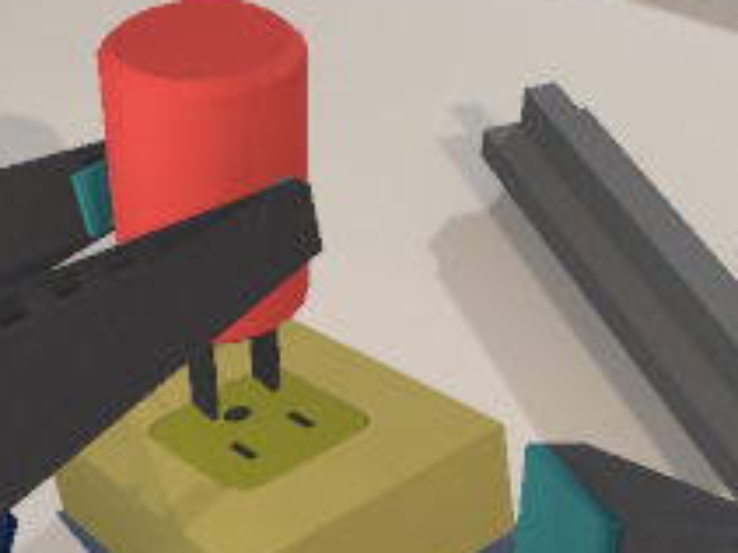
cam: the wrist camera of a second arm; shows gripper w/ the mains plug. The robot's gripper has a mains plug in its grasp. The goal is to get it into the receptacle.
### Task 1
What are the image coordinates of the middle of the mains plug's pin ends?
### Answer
(218, 383)

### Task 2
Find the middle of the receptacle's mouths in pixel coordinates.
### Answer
(255, 425)

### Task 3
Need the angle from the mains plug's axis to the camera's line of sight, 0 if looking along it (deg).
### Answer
52

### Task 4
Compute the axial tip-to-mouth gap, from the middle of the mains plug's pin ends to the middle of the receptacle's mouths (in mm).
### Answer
12.0

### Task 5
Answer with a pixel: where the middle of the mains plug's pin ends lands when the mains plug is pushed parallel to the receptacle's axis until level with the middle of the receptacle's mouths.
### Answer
(231, 439)

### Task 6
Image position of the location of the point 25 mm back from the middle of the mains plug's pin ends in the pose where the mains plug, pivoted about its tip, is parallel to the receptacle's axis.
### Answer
(190, 256)

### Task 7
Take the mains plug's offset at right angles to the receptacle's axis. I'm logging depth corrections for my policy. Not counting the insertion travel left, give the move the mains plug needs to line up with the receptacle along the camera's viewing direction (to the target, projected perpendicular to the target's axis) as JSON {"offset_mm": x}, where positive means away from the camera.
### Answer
{"offset_mm": 3.1}

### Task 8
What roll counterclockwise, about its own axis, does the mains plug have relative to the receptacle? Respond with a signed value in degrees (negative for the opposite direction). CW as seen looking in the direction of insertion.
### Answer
-1

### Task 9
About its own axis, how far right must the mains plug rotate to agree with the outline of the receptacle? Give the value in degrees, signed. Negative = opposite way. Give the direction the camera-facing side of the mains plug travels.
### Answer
1

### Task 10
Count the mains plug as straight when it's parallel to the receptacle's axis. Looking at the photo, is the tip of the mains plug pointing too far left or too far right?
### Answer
It's pointing too far left.

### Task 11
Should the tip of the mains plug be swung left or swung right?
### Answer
It should be swung right.

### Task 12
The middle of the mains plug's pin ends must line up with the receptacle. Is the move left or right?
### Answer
Right

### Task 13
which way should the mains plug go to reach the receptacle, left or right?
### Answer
right

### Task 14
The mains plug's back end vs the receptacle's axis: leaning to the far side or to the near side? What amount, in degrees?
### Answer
8 deg to the near side
